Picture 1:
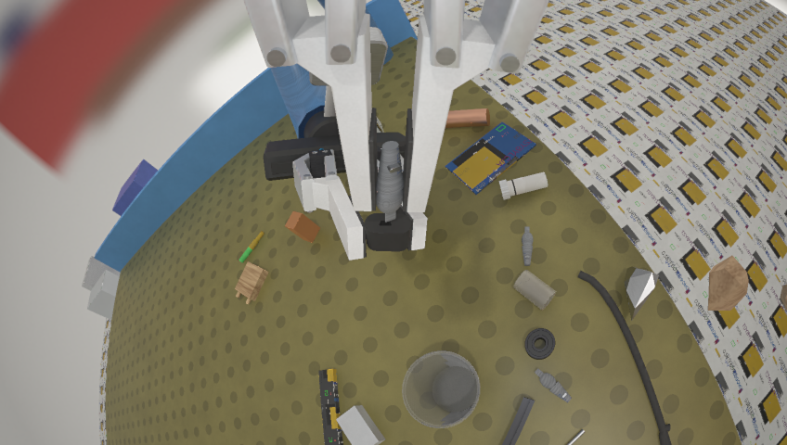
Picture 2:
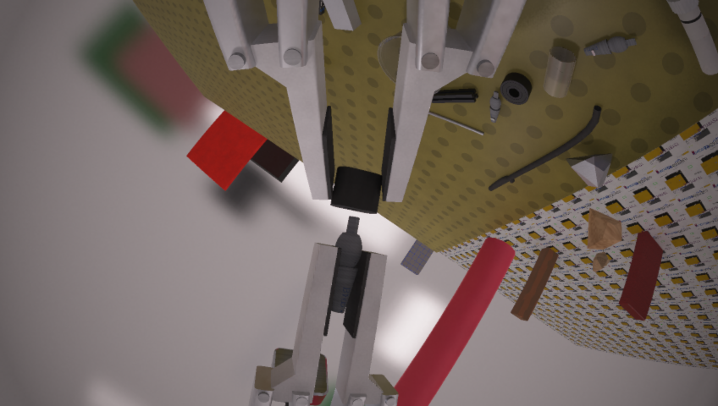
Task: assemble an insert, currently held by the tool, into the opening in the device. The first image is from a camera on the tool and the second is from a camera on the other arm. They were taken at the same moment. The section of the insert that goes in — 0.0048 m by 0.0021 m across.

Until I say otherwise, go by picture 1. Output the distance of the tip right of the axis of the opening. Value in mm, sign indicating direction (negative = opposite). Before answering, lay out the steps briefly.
Tip at x=389, y=218, opening at x=385, y=223
Gap along the axis ≈ 2.9 mm
Pushed straight in, it lands at x=389, y=222
Its miss has a component of 4.4 px right
Scale that way ≈ 2.35 px/mm
Offset = 4.4 / 2.35 = 1.9 mm
So: 1.9
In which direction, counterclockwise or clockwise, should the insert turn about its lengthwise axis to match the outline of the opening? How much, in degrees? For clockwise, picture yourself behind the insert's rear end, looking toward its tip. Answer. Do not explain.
25° clockwise
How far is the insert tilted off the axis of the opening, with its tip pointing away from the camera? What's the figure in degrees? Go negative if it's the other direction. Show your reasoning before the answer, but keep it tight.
If it were straight, the insert would be seen about 35° from end-on
It's seen about 36° from end-on
Its rear end leans 36 - 35 = 1° away from the camera, so its tip points towards the camera
So: -1
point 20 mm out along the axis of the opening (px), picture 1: x=385, y=193
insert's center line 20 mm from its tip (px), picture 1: x=389, y=187
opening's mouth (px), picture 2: x=350, y=208
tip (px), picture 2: x=354, y=216
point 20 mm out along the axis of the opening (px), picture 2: x=342, y=256
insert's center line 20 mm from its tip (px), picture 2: x=345, y=264
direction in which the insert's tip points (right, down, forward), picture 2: [0.17, -0.97, 0.16]
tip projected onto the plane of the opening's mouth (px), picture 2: x=355, y=209
